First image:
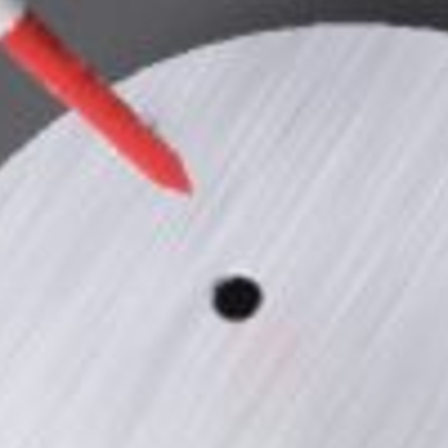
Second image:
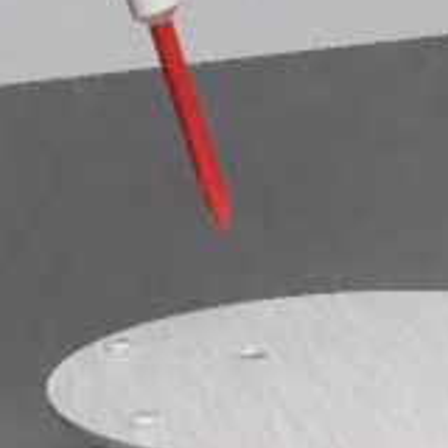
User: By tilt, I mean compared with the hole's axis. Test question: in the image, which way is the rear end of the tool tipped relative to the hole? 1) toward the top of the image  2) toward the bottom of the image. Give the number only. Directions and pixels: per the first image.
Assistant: 1
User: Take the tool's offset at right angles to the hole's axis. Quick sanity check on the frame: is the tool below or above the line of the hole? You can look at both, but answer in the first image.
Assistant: Above
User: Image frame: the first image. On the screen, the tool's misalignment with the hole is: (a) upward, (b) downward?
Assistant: (a) upward
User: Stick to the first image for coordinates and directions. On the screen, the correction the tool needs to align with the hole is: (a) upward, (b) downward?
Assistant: (b) downward
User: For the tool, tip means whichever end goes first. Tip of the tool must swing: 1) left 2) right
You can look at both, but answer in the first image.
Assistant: 1
